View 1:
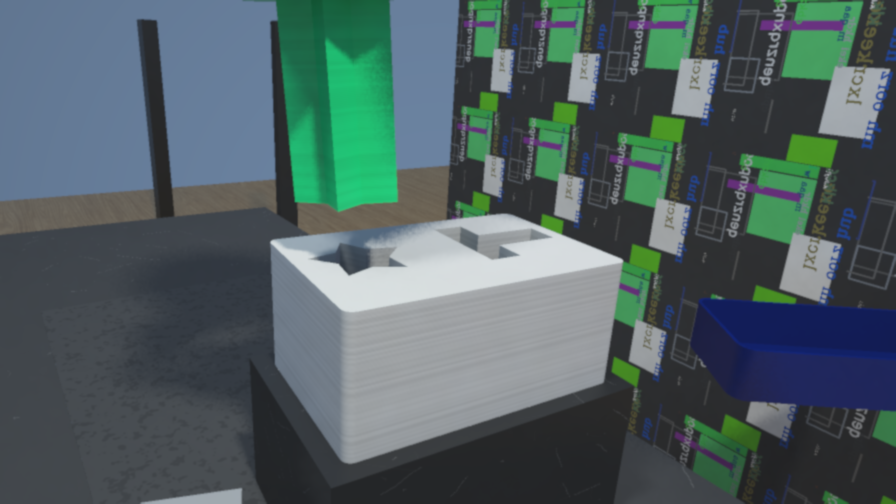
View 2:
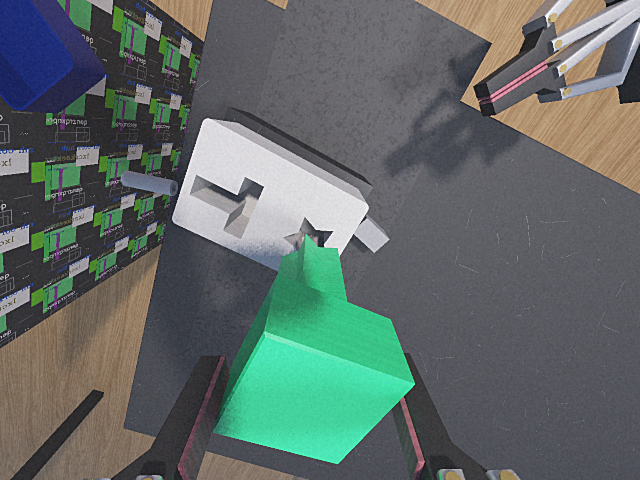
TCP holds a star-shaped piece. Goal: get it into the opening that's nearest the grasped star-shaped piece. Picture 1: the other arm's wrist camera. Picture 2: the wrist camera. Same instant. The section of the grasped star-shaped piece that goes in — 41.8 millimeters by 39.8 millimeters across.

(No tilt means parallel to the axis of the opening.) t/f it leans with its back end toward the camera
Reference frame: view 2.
false

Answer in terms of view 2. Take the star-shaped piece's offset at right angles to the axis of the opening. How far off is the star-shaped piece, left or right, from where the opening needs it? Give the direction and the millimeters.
4 mm right

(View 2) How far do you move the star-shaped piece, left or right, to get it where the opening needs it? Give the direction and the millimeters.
4 mm left

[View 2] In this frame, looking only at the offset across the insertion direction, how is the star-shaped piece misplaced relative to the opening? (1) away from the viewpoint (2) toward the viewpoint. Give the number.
1

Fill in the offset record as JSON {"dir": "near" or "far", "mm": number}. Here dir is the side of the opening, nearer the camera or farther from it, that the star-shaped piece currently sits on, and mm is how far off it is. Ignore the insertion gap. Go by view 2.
{"dir": "far", "mm": 3}

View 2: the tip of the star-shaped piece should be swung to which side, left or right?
right

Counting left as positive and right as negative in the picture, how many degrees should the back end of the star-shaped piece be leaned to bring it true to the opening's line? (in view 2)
3°
